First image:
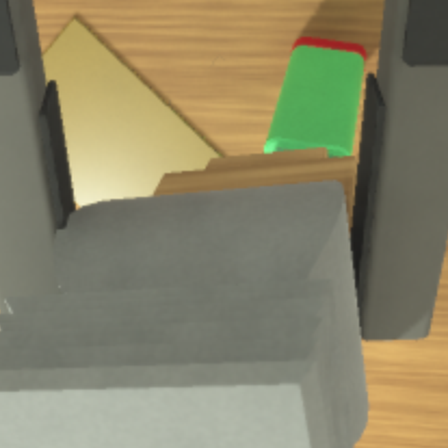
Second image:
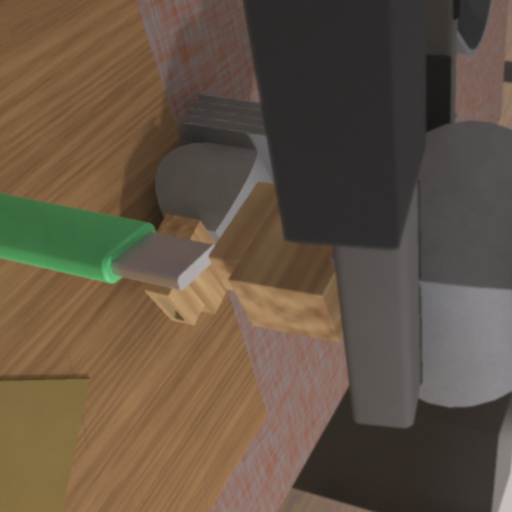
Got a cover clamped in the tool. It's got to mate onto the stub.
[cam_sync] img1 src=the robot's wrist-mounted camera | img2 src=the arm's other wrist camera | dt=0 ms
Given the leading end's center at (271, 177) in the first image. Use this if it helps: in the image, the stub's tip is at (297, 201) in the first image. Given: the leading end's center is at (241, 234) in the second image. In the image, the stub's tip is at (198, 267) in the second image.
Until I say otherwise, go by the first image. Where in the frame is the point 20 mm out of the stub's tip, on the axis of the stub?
(284, 262)
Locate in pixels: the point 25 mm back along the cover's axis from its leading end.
(245, 254)
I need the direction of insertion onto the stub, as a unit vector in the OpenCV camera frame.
[0.17, -0.68, 0.71]
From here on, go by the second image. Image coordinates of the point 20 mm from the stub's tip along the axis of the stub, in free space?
(284, 285)
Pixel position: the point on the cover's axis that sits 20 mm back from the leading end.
(338, 249)
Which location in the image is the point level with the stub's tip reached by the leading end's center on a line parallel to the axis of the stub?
(172, 220)
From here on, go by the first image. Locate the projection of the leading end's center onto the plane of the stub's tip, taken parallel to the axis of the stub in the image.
(282, 134)
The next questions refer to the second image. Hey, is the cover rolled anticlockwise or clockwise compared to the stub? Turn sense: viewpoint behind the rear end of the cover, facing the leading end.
anticlockwise
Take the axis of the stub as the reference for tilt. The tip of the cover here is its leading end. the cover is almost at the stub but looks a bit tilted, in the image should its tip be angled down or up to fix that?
its tip should be angled up.
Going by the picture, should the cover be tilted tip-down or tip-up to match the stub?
tip-up
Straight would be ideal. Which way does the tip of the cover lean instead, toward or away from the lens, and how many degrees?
Away from the lens, 3°
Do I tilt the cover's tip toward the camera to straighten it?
Yes.
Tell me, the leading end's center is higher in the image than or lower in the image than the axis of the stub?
higher
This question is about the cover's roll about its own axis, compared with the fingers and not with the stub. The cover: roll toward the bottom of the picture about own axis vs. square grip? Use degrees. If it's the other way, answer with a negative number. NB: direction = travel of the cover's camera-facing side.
10
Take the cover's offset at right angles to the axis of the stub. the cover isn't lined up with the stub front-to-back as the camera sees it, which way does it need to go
back, away from the camera
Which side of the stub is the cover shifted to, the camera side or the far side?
The camera side, 11.4 mm.
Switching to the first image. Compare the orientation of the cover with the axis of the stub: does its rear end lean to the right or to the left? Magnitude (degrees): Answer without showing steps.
2 degrees left
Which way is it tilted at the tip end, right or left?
right
